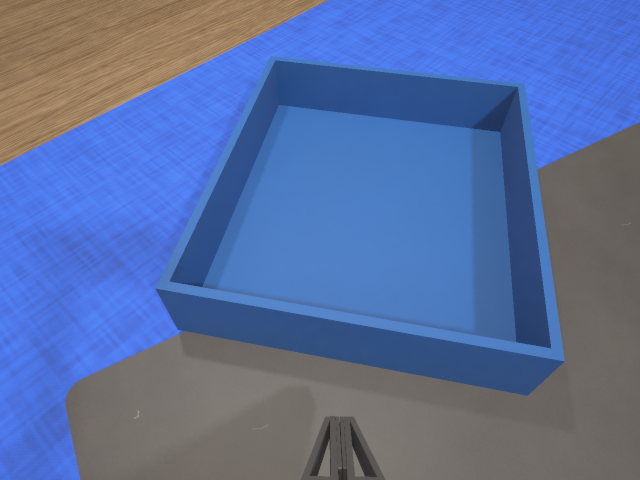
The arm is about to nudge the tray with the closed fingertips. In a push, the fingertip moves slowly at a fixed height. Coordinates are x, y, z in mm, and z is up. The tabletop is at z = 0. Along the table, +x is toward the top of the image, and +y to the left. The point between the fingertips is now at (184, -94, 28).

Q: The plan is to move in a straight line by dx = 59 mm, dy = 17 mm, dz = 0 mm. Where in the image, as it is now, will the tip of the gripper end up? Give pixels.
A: (294, 274)

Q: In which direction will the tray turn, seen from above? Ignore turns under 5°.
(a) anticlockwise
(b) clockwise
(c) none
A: b
